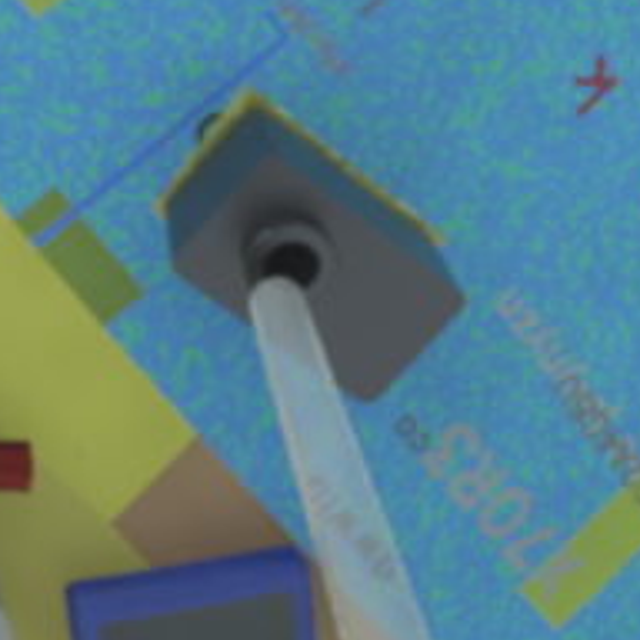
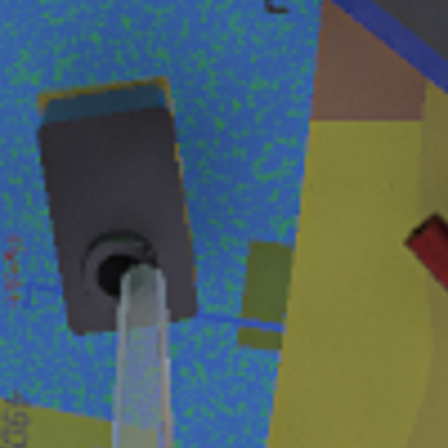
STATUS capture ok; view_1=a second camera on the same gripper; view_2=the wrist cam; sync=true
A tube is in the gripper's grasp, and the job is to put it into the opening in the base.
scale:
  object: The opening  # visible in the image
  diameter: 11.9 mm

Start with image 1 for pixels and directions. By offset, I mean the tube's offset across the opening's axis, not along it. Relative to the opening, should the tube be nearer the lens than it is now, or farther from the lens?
Nearer
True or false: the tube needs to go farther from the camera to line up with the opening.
False
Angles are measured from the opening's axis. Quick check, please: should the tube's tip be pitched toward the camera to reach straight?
Yes
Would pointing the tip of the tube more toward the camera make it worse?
No
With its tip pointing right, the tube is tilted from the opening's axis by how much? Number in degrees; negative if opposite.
-1
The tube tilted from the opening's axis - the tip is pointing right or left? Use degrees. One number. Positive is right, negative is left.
-1
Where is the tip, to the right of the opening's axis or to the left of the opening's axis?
Left
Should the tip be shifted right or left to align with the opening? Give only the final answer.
Right
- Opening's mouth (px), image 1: (291, 267)
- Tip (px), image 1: (276, 302)
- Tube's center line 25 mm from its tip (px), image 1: (293, 356)
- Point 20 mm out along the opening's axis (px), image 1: (305, 309)
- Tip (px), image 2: (143, 285)
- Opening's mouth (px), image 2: (119, 275)
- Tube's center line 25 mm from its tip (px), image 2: (143, 324)
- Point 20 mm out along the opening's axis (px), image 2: (120, 303)
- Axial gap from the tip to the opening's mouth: 8.2 mm
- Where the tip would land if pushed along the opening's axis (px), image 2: (142, 274)
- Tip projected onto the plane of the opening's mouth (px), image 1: (271, 284)
